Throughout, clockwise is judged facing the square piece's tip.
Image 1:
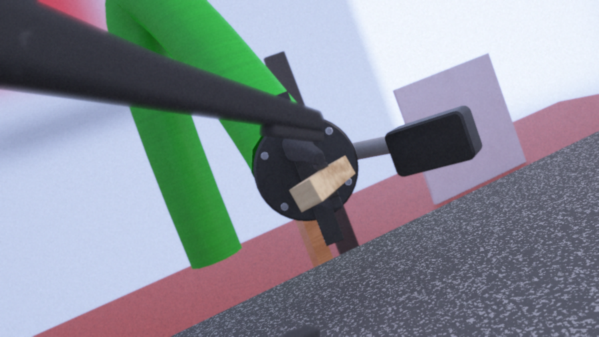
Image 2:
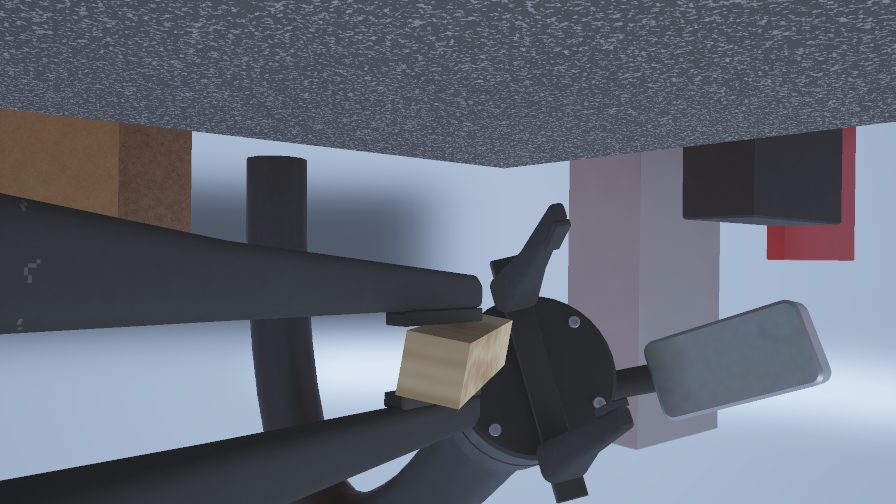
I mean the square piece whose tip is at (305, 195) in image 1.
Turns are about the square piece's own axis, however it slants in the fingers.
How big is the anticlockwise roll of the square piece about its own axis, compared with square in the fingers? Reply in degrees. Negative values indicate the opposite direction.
+9
